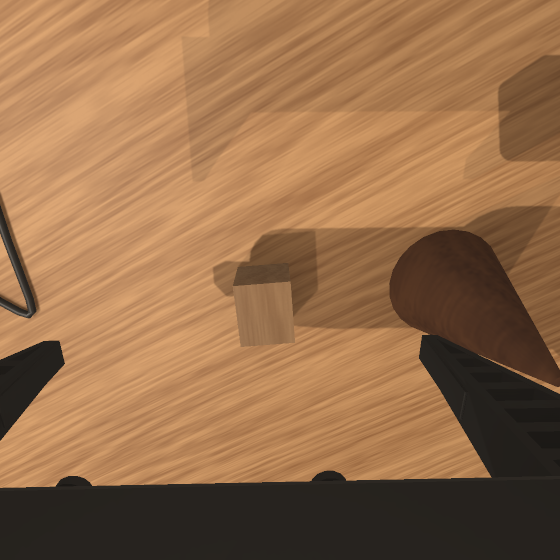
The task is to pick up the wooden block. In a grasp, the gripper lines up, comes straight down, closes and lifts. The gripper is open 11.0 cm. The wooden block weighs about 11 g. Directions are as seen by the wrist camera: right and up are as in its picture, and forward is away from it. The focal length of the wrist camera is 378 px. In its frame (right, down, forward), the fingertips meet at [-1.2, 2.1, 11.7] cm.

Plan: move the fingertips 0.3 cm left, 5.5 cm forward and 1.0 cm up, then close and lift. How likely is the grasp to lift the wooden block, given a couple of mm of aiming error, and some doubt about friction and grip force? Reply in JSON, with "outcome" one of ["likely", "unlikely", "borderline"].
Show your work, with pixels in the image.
Open fingertips: [126, 307] and [368, 303]
Their height above the table: 1.8 cm
Way in: clear.
The fingers overlap it by 0.7 cm from their tips.
Width at the pads: 2.4 cm
Once gripped, the pads press on it head-on.
Weight: about 11 g
Center of mass: [265, 303], 0.2 cm horizontally from the middle of where it's gripped
The pads can hold that.
Answer: {"outcome": "likely"}

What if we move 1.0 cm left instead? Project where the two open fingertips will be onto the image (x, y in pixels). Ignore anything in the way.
[30, 352] and [388, 347]

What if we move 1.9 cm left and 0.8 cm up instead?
[1, 326] and [359, 321]
